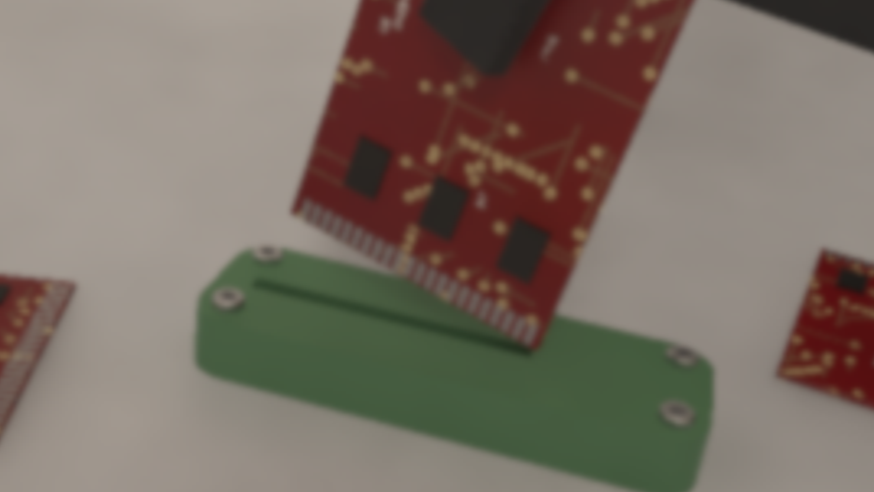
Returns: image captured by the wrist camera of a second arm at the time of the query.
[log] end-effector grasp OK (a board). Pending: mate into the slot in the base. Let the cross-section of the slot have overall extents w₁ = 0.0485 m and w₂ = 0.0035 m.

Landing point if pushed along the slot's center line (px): (403, 329)
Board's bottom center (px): (410, 278)
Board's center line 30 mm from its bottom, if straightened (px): (436, 104)
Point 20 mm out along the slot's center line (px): (405, 208)
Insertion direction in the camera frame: [-0.12, 0.92, 0.38]
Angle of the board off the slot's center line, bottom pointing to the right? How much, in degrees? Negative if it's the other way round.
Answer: -11
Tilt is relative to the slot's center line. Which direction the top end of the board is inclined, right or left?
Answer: It is inclined to the right.
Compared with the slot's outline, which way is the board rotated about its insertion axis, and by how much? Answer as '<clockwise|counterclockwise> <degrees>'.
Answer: clockwise 11
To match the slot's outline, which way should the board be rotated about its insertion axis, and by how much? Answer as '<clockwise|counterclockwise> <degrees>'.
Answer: counterclockwise 11
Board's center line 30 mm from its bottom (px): (473, 115)
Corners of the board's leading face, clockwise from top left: (291, 215), (296, 212), (537, 346), (534, 350)
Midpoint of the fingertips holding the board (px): (485, 42)
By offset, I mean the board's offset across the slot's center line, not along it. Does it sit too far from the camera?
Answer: No.
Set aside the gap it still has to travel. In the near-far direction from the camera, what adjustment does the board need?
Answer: Move it farther from the camera.
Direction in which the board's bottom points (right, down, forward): [-0.31, 0.86, 0.40]
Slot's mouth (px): (389, 316)
